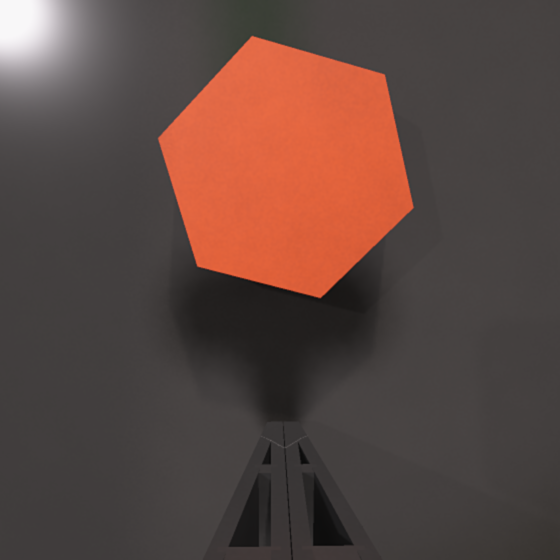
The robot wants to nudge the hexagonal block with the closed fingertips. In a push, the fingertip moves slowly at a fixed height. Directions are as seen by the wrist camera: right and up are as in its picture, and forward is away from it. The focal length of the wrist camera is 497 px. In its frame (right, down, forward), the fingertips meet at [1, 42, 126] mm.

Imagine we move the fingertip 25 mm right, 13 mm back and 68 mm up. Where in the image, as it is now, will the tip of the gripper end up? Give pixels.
[394, 166]

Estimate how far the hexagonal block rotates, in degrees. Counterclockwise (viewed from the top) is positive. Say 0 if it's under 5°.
50
